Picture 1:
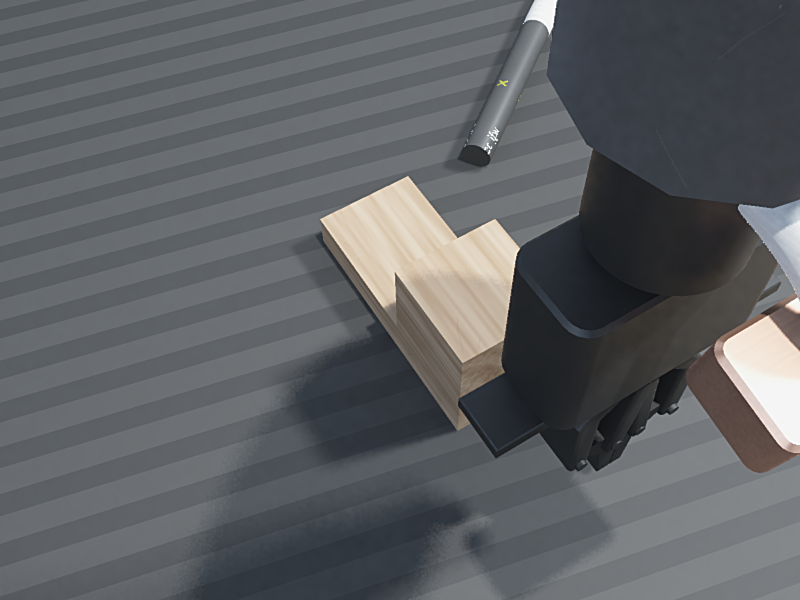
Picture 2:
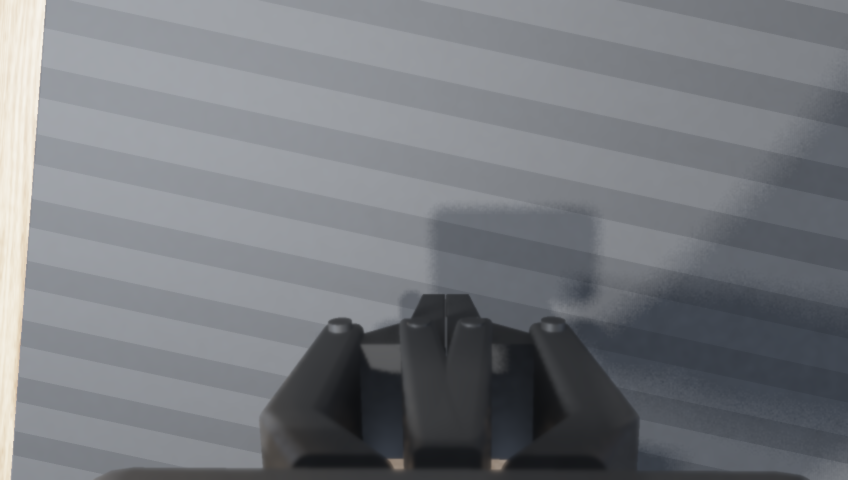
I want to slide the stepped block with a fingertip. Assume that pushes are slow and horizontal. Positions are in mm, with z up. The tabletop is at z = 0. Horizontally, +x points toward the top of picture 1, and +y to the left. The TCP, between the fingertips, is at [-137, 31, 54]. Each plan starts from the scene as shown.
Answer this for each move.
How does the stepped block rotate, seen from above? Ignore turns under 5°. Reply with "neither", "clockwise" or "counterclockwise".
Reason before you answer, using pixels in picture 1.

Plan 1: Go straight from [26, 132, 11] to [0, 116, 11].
Center of mass: [453, 305]
Path: [346, 181] to [377, 222]
The line of the push goes through the center of mass.
That leaves almost no lever to turn it.
Answer: neither

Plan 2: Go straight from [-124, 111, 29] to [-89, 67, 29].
Center of mass: [453, 305]
Path: [384, 437] to [486, 362]
Looking along the push, its line passes 32 mm right of the center of mass.
Pushing on the right turns it counterclockwise.
Answer: counterclockwise

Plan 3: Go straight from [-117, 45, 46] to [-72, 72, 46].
Center of mass: [453, 305]
Path: [547, 402] to [474, 307]
The line of the push goes through the center of mass.
That leaves almost no lever to turn it.
Answer: neither
